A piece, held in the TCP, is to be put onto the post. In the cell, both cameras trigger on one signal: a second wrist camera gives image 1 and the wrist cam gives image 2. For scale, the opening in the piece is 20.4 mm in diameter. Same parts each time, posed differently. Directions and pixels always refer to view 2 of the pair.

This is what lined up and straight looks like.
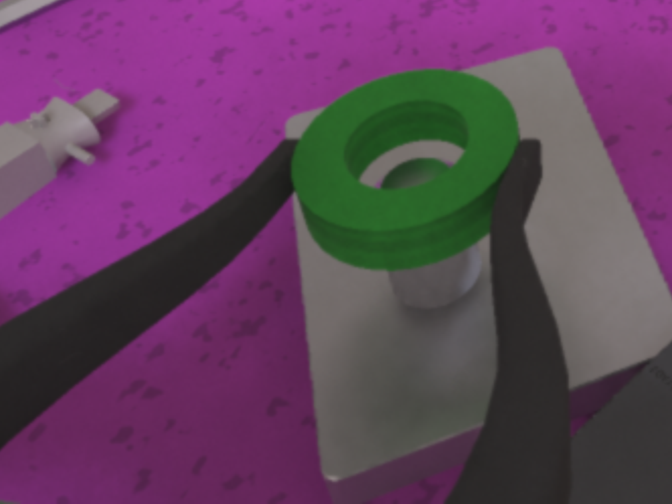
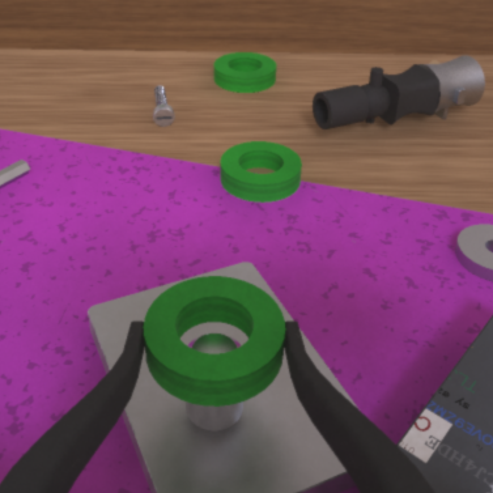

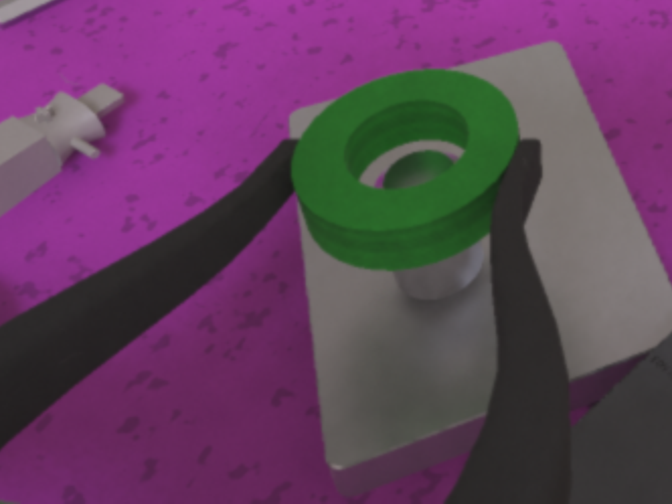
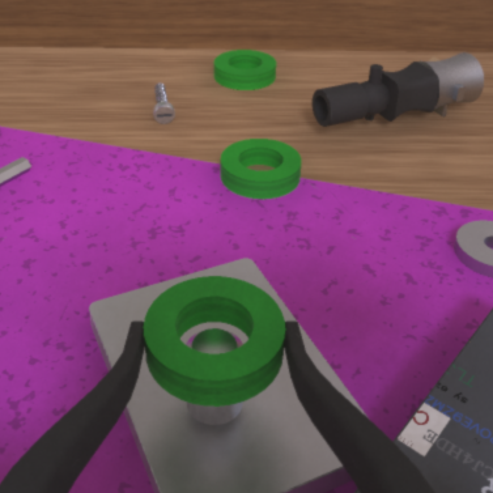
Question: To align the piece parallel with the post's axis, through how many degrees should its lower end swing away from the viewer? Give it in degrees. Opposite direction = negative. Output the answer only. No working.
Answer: 0

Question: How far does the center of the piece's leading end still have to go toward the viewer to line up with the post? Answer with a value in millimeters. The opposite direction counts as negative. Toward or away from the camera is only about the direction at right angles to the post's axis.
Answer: -2

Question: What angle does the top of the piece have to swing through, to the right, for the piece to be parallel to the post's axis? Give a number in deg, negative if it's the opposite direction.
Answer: 0

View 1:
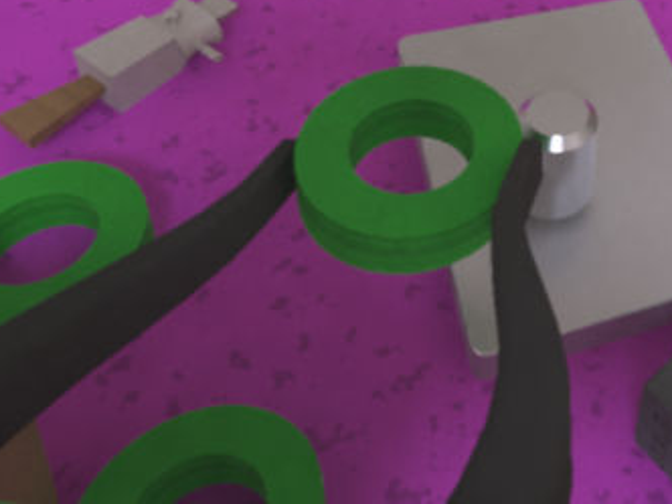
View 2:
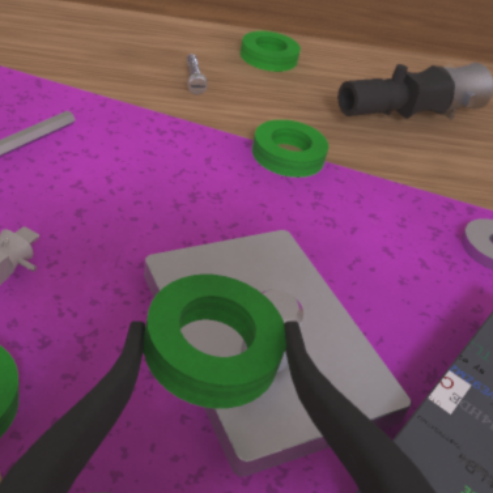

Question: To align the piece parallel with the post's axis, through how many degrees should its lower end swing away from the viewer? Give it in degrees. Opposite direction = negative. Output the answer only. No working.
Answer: 1

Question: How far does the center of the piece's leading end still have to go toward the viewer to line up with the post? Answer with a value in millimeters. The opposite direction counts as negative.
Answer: -30

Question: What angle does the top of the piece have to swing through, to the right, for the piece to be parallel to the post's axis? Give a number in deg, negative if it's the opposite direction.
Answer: -2

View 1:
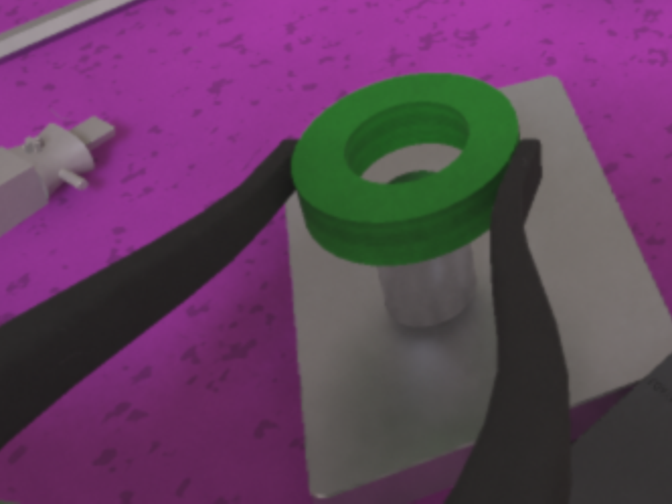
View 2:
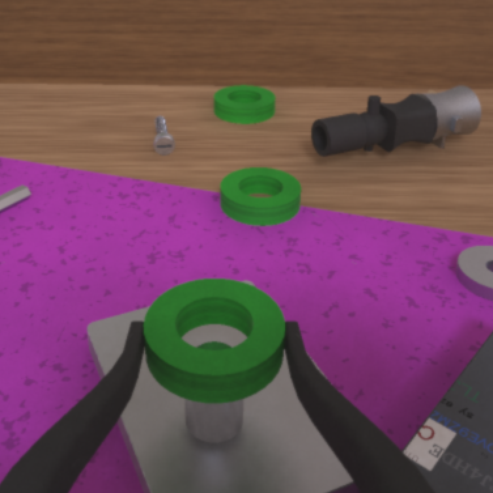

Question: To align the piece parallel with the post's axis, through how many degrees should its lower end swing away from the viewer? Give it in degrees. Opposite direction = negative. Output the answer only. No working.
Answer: -1

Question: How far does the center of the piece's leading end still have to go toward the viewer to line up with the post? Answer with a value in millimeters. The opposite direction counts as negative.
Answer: 2

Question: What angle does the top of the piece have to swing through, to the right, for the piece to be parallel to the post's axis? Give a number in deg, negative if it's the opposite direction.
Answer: 0

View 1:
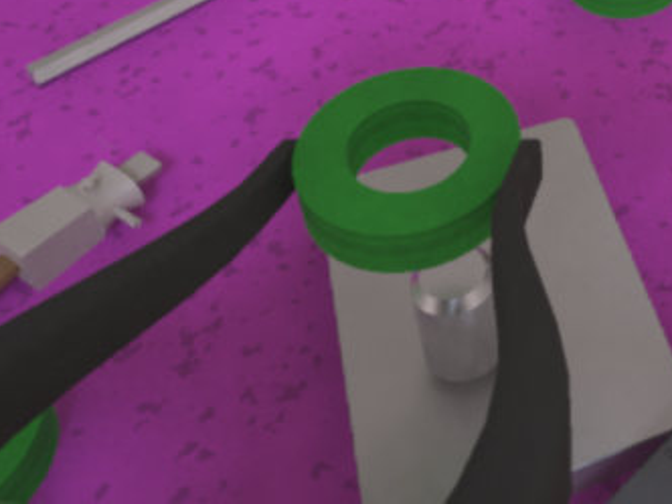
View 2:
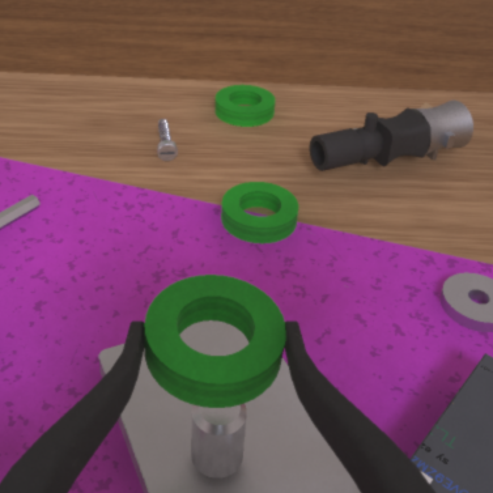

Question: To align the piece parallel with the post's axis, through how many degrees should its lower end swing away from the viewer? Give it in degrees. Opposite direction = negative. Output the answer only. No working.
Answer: -1

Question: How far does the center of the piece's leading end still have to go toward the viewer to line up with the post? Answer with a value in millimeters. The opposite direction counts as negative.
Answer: -3

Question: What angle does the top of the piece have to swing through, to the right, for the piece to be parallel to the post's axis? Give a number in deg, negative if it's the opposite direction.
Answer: -2
